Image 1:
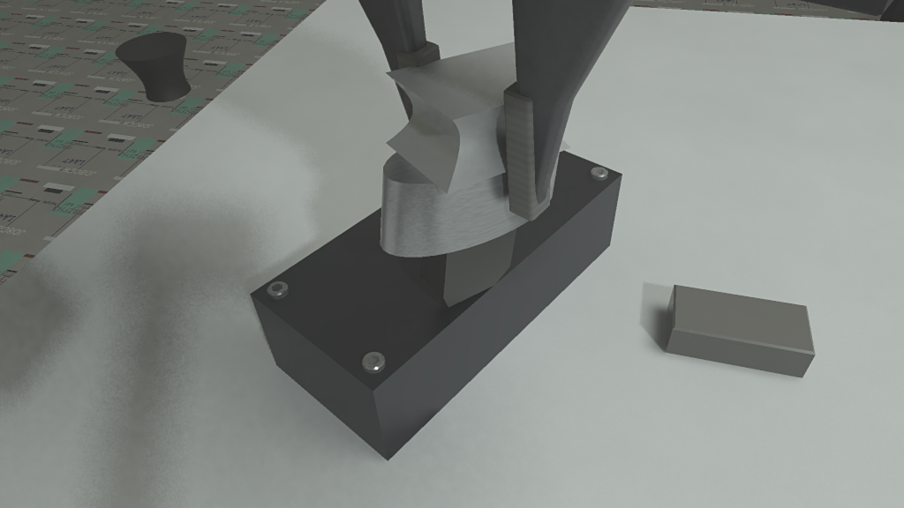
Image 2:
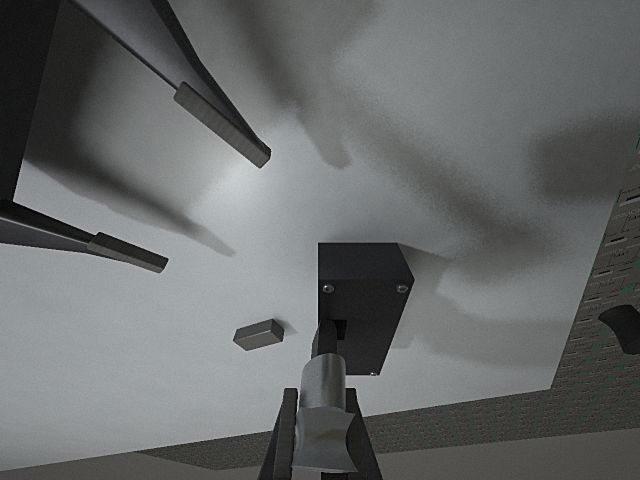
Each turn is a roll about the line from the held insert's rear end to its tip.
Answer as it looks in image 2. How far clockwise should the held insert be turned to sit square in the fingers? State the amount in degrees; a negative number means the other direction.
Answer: -11
